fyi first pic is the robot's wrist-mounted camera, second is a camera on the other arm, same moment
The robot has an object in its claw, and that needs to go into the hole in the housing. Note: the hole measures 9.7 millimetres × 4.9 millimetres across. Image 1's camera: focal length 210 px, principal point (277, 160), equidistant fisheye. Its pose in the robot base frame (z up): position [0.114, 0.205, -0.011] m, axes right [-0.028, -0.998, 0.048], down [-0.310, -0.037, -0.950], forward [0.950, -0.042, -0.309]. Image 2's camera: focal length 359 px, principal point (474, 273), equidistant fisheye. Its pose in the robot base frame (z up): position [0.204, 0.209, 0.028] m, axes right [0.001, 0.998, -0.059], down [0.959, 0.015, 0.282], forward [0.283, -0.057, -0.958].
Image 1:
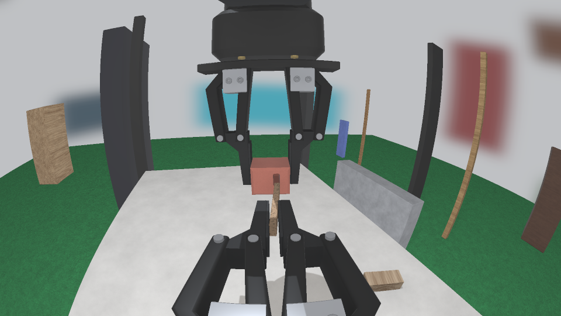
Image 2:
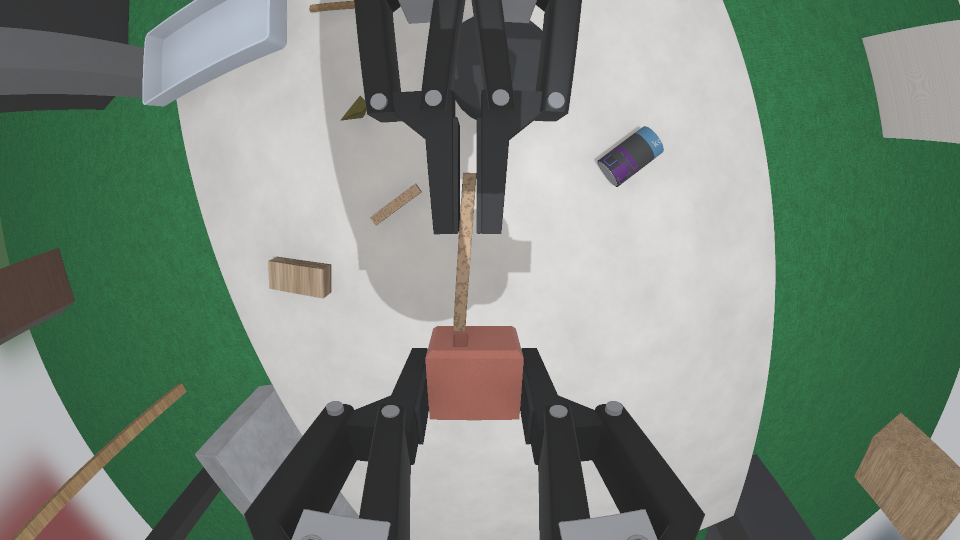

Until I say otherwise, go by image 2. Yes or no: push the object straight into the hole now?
No. Tilt the object's tail end 4 deg left, pivoting on its tip. Move the object 5.7 mm towards the camera. Then push it straight in.
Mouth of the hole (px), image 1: (276, 179)
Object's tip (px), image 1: (277, 188)
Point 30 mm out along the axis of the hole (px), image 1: (277, 200)
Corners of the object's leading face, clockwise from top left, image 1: (274, 182), (279, 182), (279, 193), (274, 193)
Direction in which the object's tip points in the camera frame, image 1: [0.05, -0.34, 0.94]
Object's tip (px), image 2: (459, 325)
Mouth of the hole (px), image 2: (460, 340)
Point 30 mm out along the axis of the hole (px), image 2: (459, 245)
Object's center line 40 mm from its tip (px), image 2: (468, 201)
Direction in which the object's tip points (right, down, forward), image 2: [-0.07, 0.96, 0.25]
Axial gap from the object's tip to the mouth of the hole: 2.5 mm
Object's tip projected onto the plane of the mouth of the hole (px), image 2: (459, 332)
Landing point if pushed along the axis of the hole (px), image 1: (277, 186)
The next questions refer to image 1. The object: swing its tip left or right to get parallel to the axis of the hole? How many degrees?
Left, 4 deg
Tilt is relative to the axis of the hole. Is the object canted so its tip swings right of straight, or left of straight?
Right
